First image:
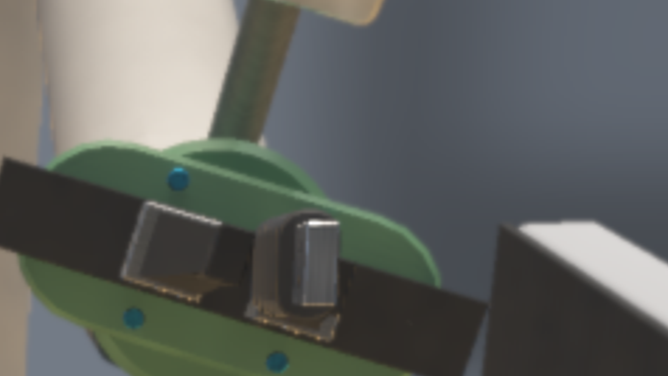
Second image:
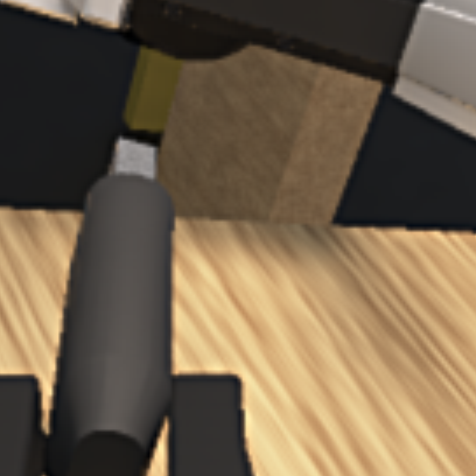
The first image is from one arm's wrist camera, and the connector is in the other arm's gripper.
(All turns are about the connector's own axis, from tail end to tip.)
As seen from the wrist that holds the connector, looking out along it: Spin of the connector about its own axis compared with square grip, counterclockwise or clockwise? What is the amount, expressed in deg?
16° clockwise

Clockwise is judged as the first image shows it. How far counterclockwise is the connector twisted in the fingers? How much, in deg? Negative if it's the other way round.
16

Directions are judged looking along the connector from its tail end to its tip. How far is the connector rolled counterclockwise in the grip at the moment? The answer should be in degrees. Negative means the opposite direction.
-16

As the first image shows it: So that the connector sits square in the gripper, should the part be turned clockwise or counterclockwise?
Clockwise
